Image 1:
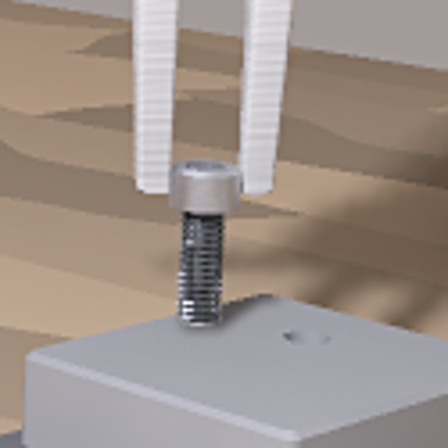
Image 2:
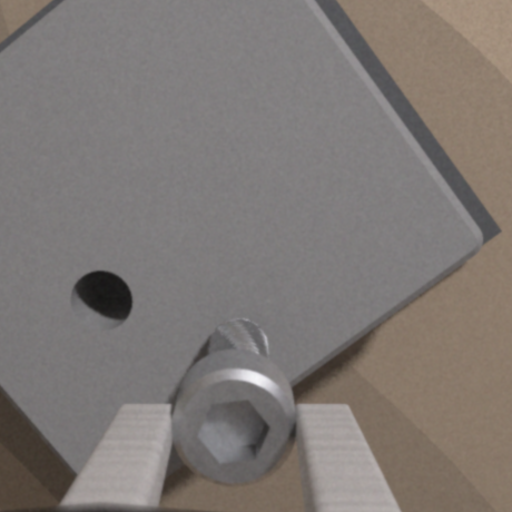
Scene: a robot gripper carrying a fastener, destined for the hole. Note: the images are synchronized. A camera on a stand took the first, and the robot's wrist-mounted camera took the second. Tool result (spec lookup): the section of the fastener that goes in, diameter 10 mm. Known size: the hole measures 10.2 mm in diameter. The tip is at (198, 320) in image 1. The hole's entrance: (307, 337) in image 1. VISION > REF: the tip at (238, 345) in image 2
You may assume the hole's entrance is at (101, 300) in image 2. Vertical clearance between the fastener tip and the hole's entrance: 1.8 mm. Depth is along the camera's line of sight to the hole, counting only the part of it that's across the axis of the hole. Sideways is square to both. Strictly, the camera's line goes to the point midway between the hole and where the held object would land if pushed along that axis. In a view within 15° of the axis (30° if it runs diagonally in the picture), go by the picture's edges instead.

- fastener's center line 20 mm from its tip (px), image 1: (202, 230)
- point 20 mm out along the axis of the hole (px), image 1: (312, 247)
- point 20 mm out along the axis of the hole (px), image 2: (75, 336)
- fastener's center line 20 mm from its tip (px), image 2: (236, 389)
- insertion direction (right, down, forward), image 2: [0.00, -0.18, 0.98]
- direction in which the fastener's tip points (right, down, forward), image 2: [0.00, -0.18, 0.98]
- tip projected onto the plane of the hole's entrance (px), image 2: (238, 342)
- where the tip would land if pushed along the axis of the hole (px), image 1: (197, 328)

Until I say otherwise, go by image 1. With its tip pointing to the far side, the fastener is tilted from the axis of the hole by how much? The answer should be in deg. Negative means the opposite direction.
0

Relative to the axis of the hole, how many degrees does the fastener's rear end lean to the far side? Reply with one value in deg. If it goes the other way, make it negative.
0

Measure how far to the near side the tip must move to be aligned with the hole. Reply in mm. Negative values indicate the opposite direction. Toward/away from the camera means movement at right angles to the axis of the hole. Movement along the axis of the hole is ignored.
1.5

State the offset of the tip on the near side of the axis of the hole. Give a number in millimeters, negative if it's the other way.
-1.5

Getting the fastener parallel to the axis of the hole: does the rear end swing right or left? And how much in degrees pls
0°
